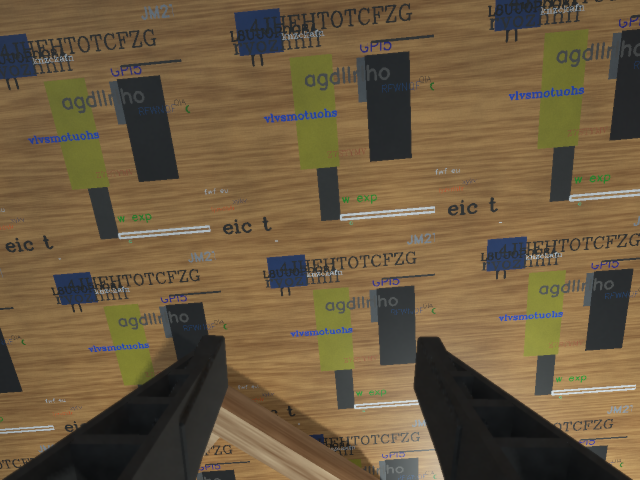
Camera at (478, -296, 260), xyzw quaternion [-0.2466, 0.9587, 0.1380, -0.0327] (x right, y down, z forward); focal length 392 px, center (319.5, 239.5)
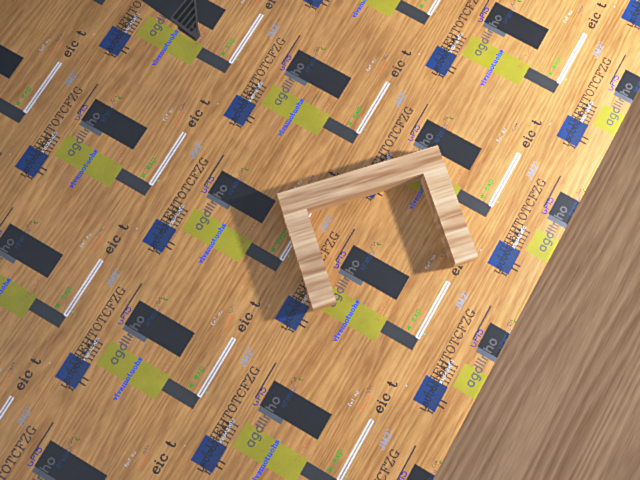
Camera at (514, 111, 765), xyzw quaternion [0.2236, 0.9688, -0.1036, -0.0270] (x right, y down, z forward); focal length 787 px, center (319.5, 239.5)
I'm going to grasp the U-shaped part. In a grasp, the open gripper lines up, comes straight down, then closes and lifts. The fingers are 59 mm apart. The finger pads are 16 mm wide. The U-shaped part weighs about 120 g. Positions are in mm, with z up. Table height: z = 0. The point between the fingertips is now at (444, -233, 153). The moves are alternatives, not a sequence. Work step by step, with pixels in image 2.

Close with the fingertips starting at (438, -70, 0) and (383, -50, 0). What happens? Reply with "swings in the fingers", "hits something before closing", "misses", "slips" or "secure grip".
Open fingertips: (304, 211) and (362, 205)
Their height above the table: 0 mm
Way in: a finger hits the U-shaped part at (297, 211).
Answer: hits something before closing

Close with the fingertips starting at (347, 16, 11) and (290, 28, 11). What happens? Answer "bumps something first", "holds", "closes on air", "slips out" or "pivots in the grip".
Open fingertips: (425, 246) and (483, 232)
Their height above the table: 11 mm
Way in: clear.
The fingers overlap it by 14 mm from their tips.
Width at the pads: 23 mm
Once gripped, the pads press on it head-on.
Weight: about 120 g
Center of mass: (370, 212), 86 mm horizontally from the middle of where it's gripped
The pads can hold that.
Answer: holds

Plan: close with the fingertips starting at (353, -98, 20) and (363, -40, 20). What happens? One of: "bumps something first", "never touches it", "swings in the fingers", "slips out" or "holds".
Open fingertips: (369, 145) and (386, 201)
Their height above the table: 20 mm
Way in: clear.
The fingers overlap it by 4 mm from their tips.
Width at the pads: 23 mm
Once gripped, the pads press on it head-on.
Weight: about 120 g
Center of mass: (370, 212), 36 mm horizontally from the middle of where it's gripped
The pads can hold that.
Answer: holds
